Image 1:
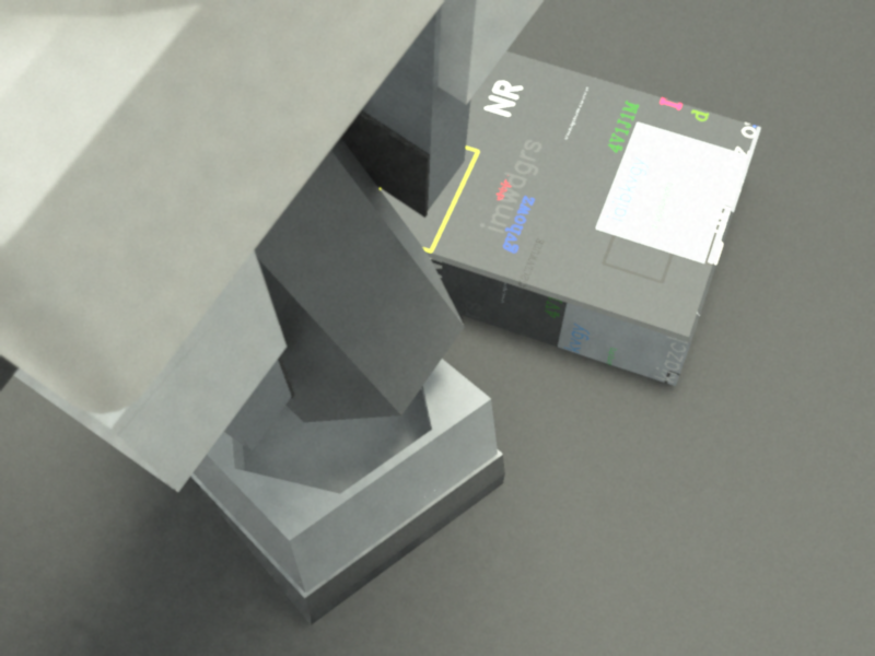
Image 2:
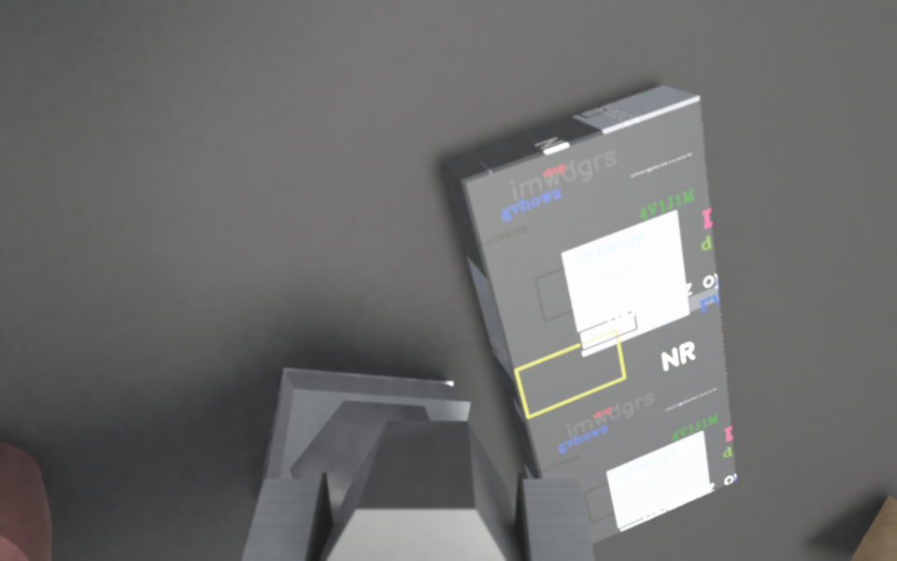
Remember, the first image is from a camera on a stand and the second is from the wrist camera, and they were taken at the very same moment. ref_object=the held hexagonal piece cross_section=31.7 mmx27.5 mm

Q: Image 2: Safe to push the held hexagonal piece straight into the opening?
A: No. Swing the held hexagonal piece's rear end 19.3° right and 5.9° down in the image, pivoting on its leading end. Roll it 9.6° clockwise, as seen from its rear end. Move the held hexagonal piece 9.0 mm left and 1.4 mm up in the image. Then guide it straight in.
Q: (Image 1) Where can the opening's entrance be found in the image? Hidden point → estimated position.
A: (327, 406)
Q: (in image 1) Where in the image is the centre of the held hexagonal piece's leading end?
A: (366, 336)
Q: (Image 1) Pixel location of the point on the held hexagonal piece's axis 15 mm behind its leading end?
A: (320, 284)
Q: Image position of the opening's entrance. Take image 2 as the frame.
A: (373, 472)
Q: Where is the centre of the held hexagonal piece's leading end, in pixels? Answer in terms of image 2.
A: (427, 489)
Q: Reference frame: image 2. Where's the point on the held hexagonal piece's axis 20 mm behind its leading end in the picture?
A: (423, 530)
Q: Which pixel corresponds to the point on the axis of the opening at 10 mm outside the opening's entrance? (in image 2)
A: (385, 493)
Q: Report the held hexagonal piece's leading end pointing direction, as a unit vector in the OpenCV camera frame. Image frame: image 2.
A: [0.00, -0.06, 1.00]
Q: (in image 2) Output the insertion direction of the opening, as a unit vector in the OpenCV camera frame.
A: [-0.33, -0.16, 0.93]
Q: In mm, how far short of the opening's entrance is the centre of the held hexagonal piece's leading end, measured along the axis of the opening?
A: 8.2 mm
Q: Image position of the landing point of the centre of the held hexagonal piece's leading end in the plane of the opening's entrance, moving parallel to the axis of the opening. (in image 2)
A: (415, 472)
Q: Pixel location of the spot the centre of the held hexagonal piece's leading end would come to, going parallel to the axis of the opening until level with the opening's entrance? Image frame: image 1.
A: (374, 373)
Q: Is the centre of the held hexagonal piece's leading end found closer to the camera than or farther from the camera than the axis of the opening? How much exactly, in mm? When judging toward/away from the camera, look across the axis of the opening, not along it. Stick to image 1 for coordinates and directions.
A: 4.5 mm farther
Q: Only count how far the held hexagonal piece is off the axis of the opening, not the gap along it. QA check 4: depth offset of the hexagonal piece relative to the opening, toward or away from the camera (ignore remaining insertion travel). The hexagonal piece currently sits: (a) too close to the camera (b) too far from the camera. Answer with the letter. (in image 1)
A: b
